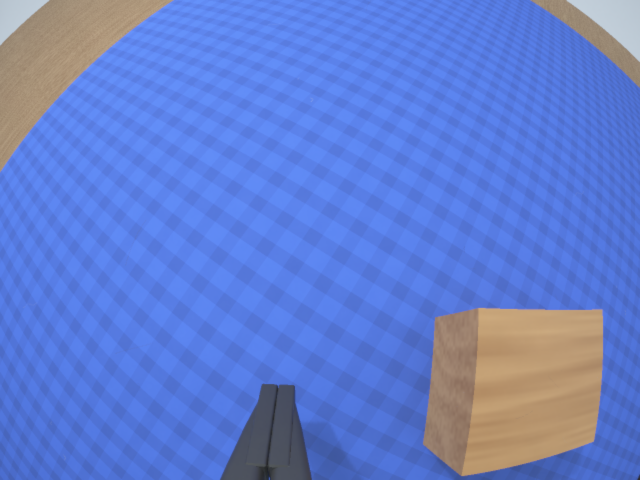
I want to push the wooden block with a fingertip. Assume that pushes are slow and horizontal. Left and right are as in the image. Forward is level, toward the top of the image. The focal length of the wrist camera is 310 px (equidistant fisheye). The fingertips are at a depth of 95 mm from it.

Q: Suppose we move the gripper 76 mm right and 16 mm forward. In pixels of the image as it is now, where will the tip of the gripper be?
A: [483, 337]

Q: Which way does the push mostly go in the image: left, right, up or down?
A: right

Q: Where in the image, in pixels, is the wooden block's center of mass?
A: [519, 383]

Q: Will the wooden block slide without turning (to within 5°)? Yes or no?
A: No

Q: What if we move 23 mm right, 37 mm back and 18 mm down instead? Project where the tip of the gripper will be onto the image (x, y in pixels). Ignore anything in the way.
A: [340, 469]

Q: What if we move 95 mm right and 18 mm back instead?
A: [521, 413]
